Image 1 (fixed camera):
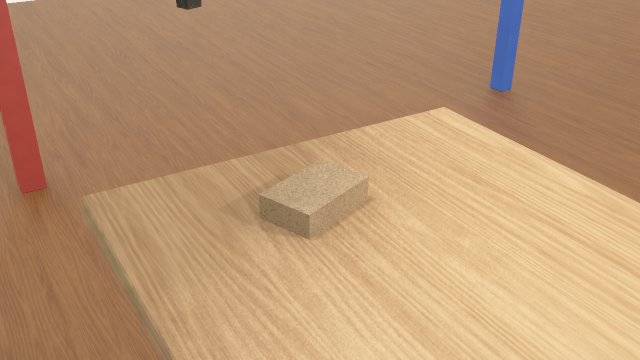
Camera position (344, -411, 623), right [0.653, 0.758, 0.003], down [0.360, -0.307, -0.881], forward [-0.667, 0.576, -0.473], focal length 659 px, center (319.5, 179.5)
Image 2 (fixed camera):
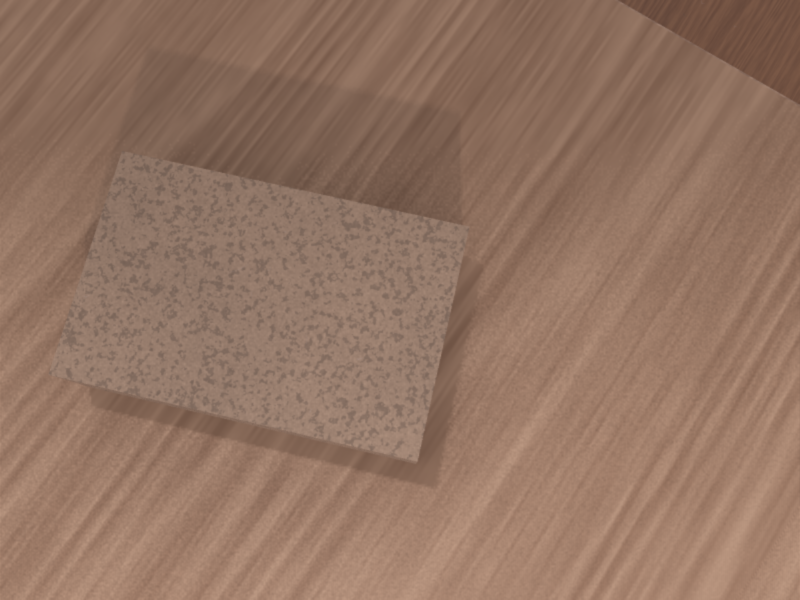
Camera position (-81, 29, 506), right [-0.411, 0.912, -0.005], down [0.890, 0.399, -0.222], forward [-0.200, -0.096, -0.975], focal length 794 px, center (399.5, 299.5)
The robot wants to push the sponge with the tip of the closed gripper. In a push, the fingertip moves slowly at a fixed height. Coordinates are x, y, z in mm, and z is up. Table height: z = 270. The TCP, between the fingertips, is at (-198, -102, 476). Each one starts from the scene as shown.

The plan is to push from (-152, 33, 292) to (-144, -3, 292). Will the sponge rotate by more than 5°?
Yes.

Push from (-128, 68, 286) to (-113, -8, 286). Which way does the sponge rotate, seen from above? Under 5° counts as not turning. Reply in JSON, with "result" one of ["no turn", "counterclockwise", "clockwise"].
{"result": "no turn"}

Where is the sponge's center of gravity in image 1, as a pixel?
(315, 197)

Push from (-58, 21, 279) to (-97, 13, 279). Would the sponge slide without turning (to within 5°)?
No.

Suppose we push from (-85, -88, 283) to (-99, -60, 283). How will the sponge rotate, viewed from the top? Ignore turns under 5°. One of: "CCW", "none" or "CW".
none

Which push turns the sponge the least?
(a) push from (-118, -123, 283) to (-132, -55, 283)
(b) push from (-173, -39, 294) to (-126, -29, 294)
(b)

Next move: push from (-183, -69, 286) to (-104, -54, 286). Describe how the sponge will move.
It slides, and turns counterclockwise by about 30° (seen from above).

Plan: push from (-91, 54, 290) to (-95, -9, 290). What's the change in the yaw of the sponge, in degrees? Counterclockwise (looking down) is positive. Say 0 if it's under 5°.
-9

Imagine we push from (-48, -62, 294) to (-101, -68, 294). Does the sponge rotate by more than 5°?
Yes
